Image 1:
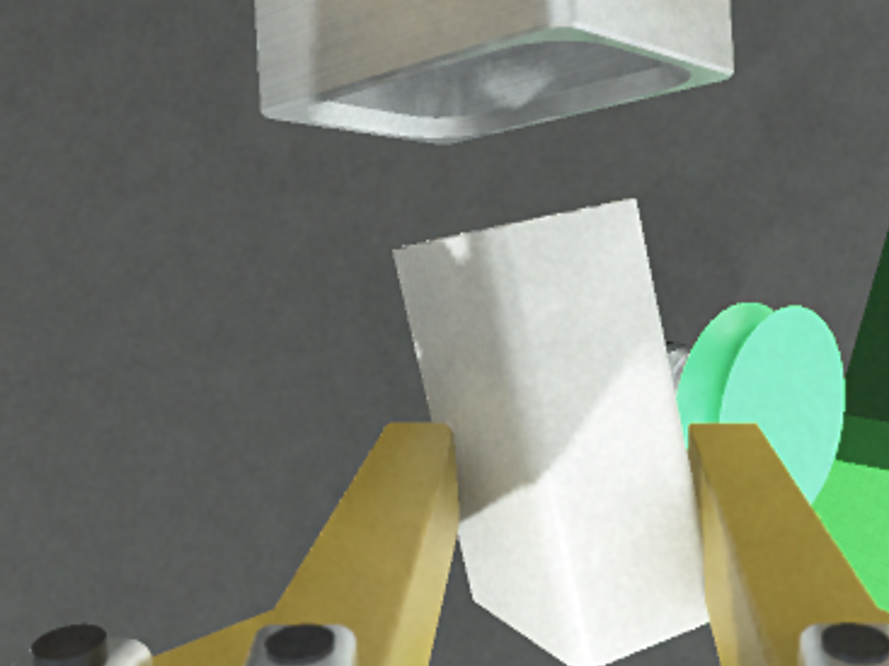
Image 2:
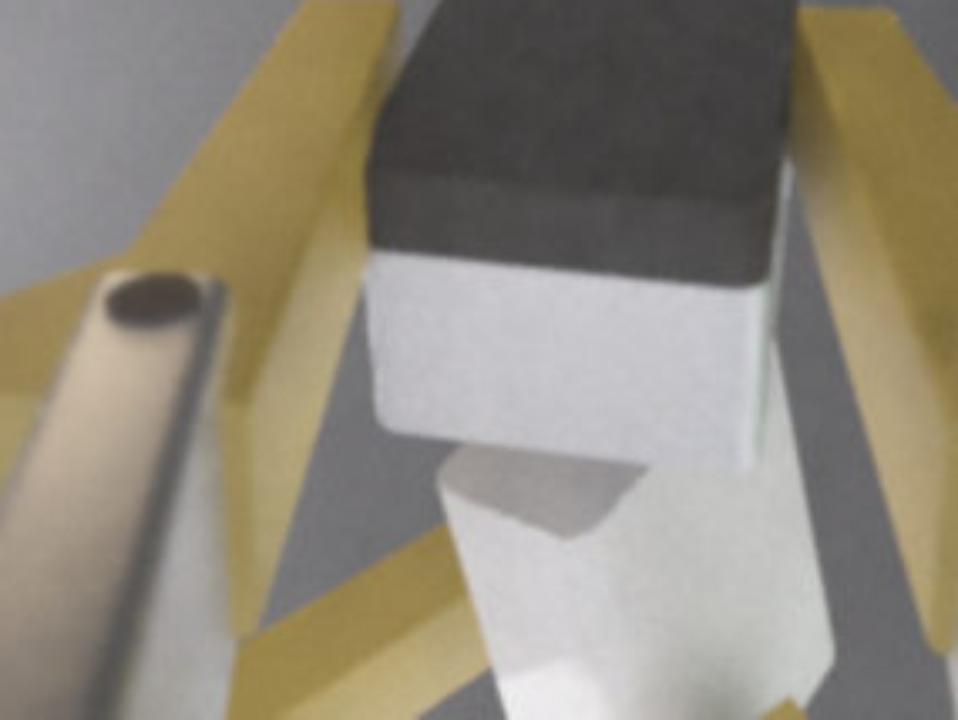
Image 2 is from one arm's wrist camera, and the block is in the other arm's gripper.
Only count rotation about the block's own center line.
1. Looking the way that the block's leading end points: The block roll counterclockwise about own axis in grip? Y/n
No

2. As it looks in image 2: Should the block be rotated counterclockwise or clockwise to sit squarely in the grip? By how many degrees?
25° clockwise

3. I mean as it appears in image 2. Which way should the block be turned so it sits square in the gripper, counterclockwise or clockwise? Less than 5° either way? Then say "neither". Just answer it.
Clockwise

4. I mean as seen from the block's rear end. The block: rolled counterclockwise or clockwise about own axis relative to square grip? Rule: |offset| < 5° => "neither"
Clockwise
